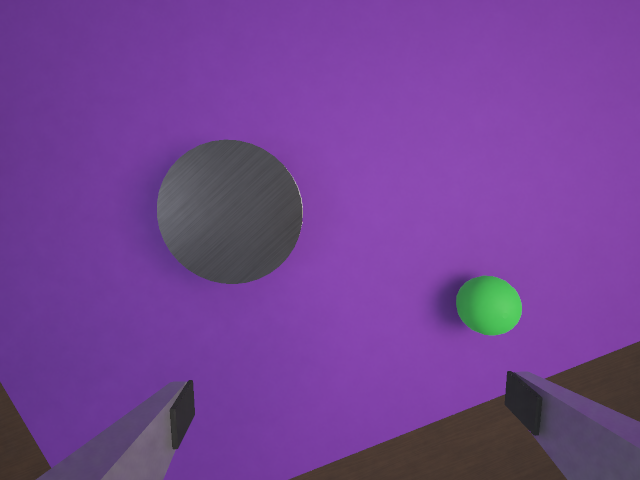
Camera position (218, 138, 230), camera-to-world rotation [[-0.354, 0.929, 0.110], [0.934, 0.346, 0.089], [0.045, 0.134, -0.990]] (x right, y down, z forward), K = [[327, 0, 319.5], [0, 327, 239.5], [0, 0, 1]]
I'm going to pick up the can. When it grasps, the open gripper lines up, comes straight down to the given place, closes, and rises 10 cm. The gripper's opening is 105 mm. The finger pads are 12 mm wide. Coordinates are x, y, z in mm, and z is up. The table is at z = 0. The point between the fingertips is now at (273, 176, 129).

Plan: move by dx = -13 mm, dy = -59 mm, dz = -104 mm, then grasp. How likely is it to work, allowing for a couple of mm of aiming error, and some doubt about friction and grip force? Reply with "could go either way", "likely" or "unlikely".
could go either way
